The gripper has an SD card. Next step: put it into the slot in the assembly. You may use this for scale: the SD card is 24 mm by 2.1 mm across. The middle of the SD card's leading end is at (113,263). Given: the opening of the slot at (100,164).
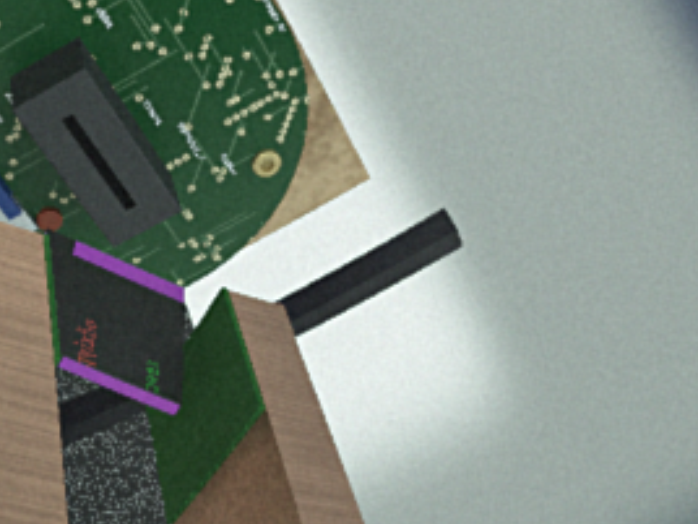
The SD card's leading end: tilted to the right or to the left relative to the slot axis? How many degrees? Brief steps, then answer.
Leading end at (113,263)
30 mm back along its center line: (96,367)
If it were straight, that would be at (135,399)
The difference has a component of 33.0 px to the left
At about 7.64 px/mm, that's 33.0 / 7.64 = 4.3 mm
Its tail end leans asin(4.3 / 30) = 8° that way, so its leading end points to the right
Answer: 8° right

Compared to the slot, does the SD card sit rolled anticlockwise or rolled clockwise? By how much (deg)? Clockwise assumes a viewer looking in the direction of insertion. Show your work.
Across its leading end, its midline runs from (44,232) to (182,293)
Matched to the slot, that would run from (75,202) to (150,321)
So it's rolled about 35° anticlockwise
Answer: 35° anticlockwise

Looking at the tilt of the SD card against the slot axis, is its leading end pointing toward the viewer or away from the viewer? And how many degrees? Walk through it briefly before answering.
If it were straight, the SD card would be seen about 39° from end-on
It's seen about 28° from end-on
Its tail end leans 39 - 28 = 11° toward the viewer, so its leading end points away from the viewer
Answer: 11° away

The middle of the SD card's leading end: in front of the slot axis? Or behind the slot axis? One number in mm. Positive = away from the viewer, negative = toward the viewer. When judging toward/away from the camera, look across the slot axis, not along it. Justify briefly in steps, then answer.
Leading end at (113,263), slot at (100,164)
Gap along the axis ≈ 33.4 mm
Pushed straight in, it lands at (95,153)
Its miss has a component of 11.9 px toward the viewer
Scale that way ≈ 4.52 px/mm
Offset = 11.9 / 4.52 = 2.6 mm
Answer: -2.6

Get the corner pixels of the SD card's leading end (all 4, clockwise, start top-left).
(47,227), (185,288), (178,298), (42,237)

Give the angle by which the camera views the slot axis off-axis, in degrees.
33

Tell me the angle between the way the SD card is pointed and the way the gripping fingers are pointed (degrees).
15

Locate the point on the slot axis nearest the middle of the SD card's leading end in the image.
(119,275)
